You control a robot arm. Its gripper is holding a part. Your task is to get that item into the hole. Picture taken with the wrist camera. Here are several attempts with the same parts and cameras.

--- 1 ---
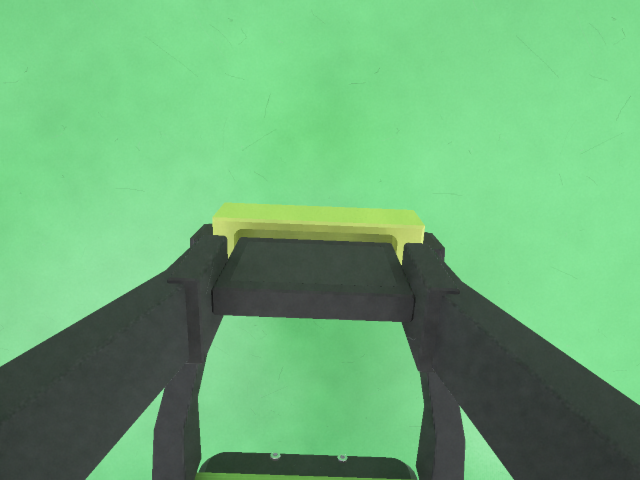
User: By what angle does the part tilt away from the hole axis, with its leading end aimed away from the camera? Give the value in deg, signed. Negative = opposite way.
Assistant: 0
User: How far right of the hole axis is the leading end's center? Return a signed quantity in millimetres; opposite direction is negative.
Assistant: 0.0
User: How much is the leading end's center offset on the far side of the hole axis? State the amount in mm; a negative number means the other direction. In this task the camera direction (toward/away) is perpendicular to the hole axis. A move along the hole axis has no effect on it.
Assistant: 0.0
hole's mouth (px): x=315, y=248

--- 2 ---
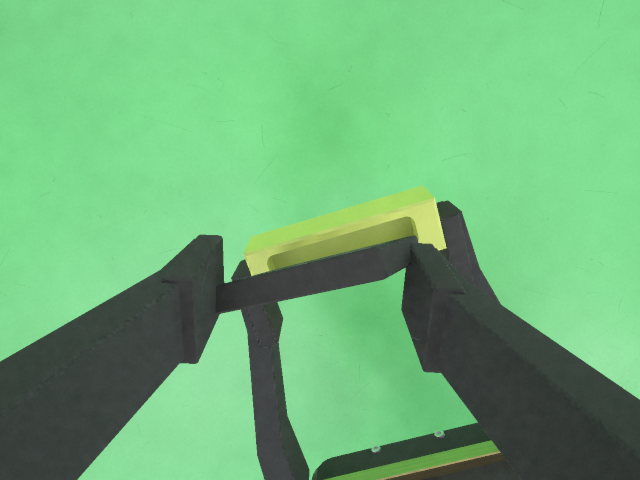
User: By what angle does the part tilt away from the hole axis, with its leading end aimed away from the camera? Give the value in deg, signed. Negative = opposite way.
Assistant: +17
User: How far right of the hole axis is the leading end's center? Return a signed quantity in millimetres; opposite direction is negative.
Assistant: +0.7
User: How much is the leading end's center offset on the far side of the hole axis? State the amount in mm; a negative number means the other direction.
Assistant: -0.1
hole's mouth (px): x=342, y=251

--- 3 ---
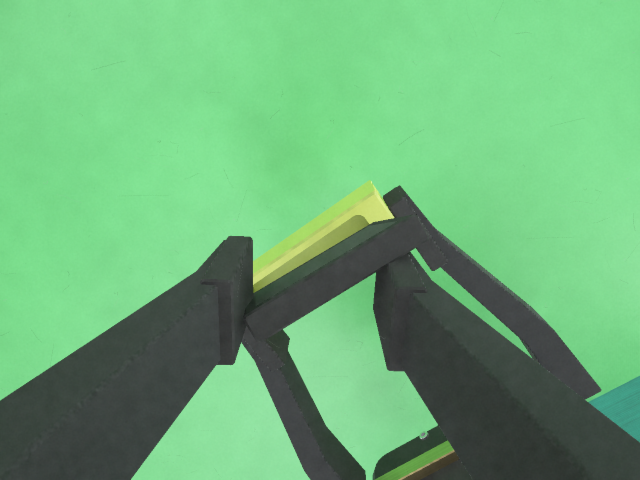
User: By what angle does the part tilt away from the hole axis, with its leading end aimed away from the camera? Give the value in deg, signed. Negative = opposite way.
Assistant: +20
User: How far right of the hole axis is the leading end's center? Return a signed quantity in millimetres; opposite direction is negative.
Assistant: +3.1
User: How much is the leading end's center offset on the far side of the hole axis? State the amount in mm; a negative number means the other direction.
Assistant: -6.5
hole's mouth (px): x=309, y=264

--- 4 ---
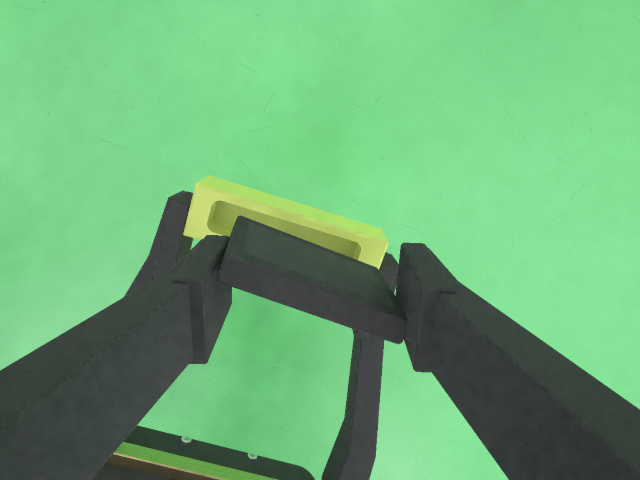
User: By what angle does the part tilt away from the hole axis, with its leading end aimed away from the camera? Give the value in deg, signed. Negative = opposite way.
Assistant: -1
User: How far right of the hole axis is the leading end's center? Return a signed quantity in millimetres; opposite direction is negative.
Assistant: +8.3
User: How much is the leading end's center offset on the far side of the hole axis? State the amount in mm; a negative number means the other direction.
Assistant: +1.5
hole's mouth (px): x=284, y=237

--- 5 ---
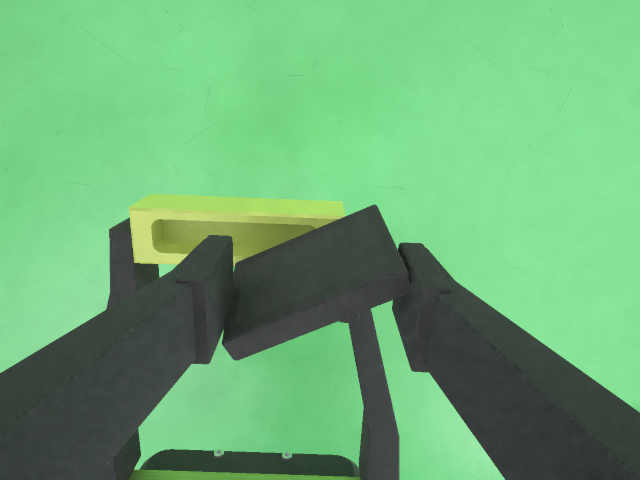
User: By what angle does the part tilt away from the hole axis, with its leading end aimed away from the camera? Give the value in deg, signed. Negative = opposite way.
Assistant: -8
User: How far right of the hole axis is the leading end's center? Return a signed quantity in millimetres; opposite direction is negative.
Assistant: +24.3
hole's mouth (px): x=234, y=239

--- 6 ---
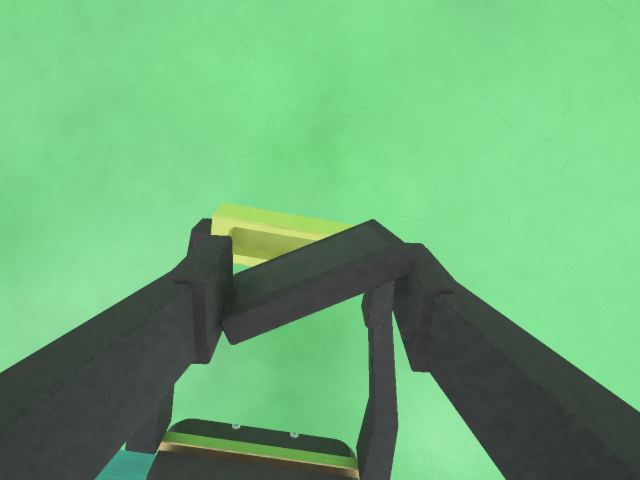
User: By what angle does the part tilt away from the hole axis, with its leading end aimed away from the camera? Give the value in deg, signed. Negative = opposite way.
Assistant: +7
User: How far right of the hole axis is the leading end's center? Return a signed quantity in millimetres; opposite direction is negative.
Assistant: +5.5
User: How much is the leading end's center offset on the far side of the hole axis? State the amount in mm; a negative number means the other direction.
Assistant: -11.0
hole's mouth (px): x=294, y=250

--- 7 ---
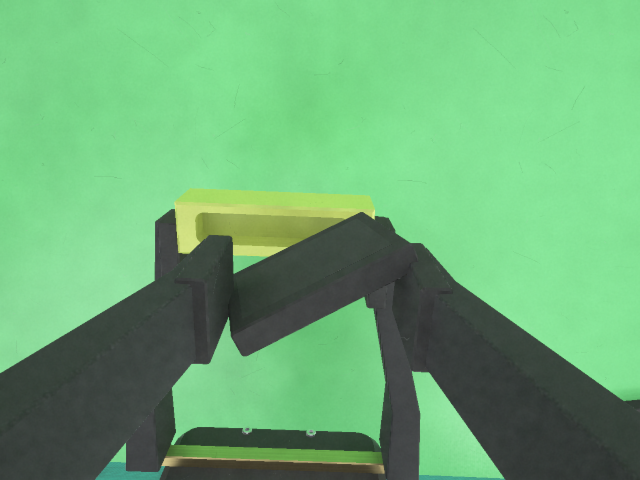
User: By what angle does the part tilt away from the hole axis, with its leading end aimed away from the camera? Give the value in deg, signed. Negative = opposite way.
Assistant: +7
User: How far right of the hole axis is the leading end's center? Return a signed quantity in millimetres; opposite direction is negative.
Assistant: +11.2
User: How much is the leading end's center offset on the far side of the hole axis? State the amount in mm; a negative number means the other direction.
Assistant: +0.9
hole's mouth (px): x=272, y=231

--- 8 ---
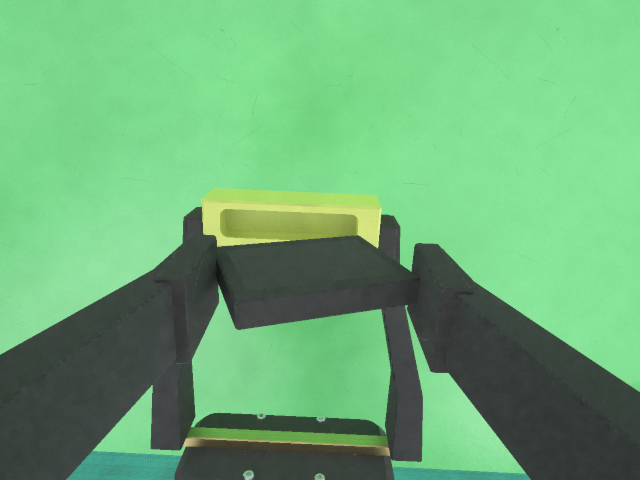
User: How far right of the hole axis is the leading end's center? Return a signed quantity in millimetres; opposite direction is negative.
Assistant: +2.7
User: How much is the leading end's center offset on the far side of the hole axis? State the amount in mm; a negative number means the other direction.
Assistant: -1.7
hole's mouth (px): x=288, y=226
